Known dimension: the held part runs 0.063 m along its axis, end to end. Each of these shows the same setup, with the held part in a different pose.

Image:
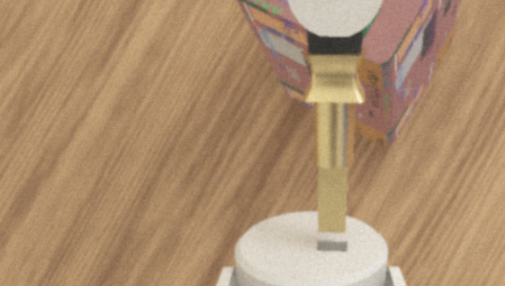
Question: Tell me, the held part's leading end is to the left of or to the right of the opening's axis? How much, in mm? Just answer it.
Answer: 0 mm
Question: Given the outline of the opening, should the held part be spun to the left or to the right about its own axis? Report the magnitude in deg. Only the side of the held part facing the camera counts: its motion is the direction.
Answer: 0°
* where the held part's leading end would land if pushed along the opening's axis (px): [331, 245]

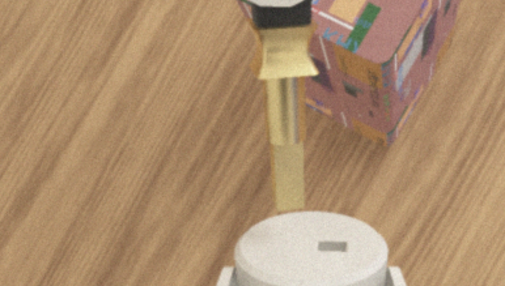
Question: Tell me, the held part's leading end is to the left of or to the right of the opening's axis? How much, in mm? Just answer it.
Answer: left, 11 mm
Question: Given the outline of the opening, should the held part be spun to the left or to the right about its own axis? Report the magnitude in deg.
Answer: left, 19°
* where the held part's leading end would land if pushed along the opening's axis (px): [289, 243]

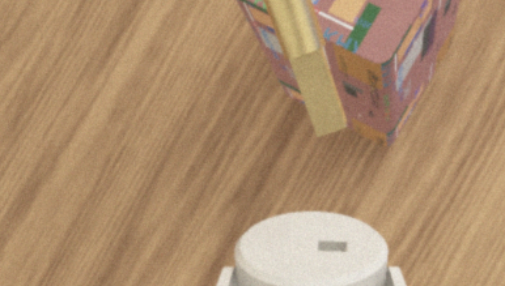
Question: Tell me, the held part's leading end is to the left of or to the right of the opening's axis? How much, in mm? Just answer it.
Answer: 0 mm
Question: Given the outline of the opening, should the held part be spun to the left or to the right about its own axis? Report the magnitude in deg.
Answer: right, 1°
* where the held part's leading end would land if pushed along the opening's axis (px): [330, 247]

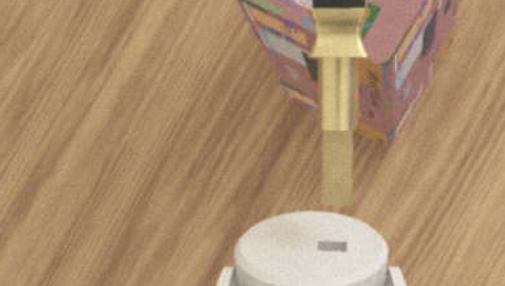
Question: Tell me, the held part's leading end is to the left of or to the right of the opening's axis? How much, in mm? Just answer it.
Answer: right, 1 mm
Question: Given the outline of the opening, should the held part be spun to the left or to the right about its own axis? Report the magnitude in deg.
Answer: 0°
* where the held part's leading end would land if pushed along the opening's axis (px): [336, 248]

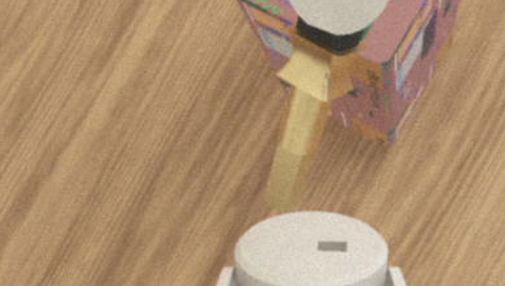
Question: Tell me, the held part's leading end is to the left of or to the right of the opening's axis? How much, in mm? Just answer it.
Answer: left, 13 mm
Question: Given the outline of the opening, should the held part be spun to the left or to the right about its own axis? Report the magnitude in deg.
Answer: right, 29°
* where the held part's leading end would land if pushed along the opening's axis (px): [281, 244]

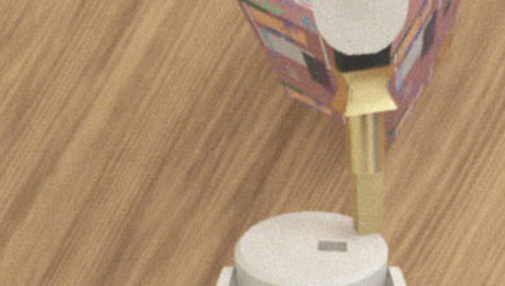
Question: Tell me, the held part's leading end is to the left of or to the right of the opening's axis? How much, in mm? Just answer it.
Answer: right, 9 mm
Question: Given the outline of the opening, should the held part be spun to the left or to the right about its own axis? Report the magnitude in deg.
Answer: left, 18°
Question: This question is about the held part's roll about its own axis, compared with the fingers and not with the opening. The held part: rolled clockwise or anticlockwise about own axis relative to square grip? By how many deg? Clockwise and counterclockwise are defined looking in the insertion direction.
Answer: anticlockwise, 18°
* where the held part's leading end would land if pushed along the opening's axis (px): [368, 233]

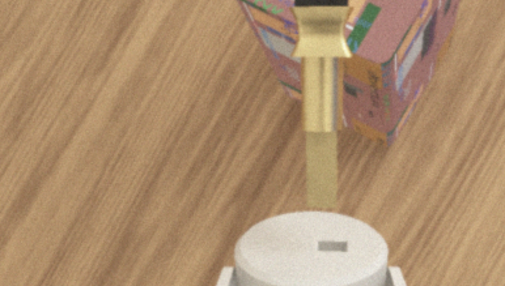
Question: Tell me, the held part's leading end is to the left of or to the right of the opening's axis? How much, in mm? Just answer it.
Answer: left, 3 mm
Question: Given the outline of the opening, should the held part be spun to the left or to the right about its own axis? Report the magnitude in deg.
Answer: left, 1°
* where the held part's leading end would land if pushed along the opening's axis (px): [321, 252]
